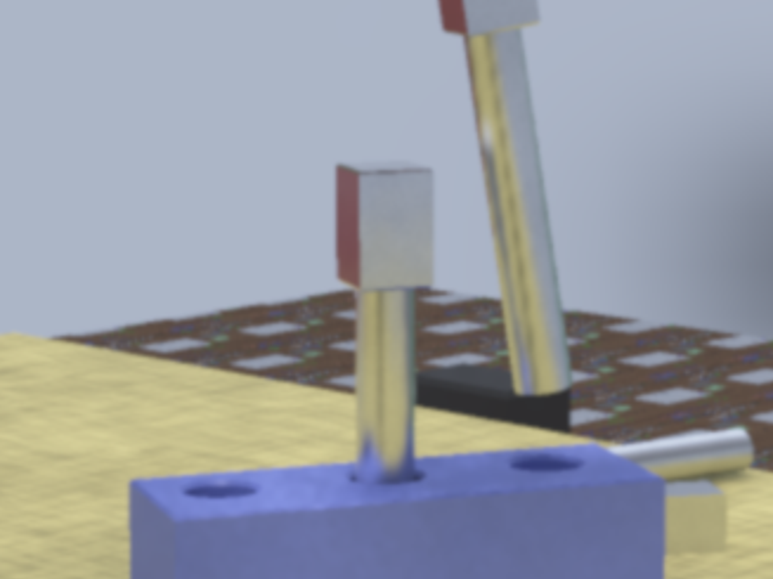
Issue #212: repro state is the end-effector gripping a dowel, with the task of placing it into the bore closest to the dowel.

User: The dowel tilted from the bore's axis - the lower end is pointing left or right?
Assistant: Right
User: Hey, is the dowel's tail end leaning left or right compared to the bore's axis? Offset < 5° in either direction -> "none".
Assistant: Left
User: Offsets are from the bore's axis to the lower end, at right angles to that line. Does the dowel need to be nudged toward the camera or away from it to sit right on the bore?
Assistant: Away from it
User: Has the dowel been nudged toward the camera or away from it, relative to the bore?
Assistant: Toward it
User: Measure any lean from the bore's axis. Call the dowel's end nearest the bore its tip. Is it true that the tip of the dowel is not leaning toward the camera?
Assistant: Yes
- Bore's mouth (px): (544, 462)
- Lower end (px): (544, 386)
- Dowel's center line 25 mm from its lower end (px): (524, 251)
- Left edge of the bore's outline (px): (508, 462)
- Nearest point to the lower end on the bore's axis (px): (544, 383)
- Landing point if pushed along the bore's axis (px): (543, 466)
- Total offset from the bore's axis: 3.2 mm
